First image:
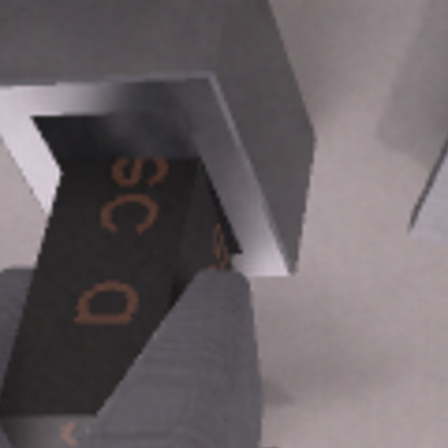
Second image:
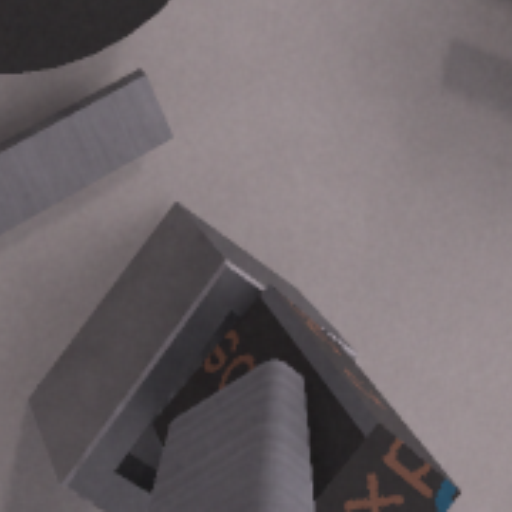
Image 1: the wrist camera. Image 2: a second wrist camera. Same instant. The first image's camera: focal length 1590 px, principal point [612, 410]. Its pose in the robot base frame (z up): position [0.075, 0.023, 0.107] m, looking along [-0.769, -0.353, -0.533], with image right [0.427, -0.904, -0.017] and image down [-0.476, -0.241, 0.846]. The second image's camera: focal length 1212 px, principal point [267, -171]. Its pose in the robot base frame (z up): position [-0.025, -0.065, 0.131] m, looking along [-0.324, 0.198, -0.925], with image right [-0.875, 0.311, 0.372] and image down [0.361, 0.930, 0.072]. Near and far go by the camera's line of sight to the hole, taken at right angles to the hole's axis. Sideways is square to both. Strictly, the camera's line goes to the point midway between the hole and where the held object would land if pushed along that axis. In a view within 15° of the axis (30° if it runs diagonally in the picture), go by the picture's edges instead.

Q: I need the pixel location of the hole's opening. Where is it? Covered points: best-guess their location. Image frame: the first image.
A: [142, 189]
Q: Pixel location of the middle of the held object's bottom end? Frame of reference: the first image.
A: [157, 228]
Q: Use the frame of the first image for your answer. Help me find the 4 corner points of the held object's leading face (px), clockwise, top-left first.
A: [64, 158], [199, 159], [240, 291], [119, 290]
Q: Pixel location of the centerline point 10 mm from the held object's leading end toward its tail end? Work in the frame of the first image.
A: [137, 316]
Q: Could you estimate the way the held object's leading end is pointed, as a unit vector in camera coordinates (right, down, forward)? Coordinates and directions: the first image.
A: [0.01, -0.83, 0.56]
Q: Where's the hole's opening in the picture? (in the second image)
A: [217, 419]
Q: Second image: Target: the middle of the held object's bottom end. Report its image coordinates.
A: [248, 382]
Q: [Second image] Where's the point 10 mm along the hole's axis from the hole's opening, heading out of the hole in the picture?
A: [252, 473]
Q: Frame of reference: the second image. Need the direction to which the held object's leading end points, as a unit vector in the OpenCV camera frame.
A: [-0.35, -0.09, 0.93]
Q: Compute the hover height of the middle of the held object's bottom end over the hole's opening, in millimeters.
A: 0.5
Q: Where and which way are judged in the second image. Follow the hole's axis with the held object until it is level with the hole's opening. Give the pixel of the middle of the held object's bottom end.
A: [246, 380]
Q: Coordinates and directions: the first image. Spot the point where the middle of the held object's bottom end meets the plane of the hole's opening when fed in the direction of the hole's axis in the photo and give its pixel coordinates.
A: [158, 223]
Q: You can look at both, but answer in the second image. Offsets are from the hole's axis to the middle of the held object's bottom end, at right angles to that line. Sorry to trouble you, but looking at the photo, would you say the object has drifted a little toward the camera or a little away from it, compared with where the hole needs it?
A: toward
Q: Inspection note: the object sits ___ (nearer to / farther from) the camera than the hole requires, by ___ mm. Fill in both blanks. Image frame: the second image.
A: Nearer to, 1.3 mm
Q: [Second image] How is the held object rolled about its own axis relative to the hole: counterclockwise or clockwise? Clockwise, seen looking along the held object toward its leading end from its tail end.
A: clockwise
